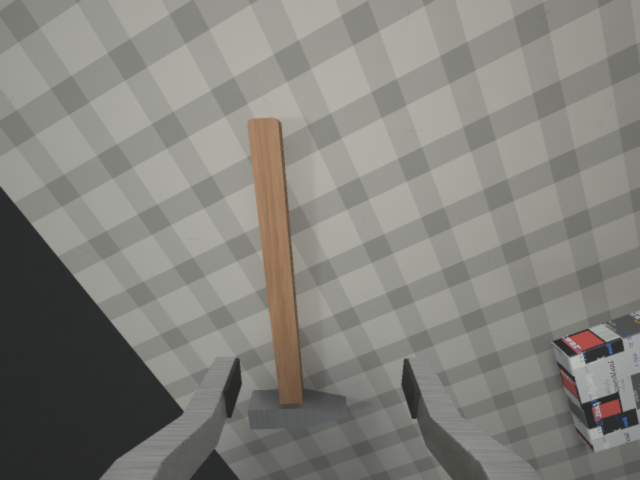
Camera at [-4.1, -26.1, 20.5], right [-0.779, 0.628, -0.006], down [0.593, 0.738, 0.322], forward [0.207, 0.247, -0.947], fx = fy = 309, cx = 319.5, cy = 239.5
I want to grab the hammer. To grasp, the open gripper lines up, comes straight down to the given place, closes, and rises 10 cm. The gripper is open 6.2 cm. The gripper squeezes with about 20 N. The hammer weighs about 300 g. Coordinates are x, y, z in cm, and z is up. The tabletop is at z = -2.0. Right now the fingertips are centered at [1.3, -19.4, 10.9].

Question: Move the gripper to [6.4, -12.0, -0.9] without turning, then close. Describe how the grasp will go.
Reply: A finger hits the hammer on the way in.

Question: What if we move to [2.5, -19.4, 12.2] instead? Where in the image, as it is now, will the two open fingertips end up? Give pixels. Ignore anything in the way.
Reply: [208, 415] and [383, 416]

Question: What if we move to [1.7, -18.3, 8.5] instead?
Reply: [264, 354] and [396, 355]
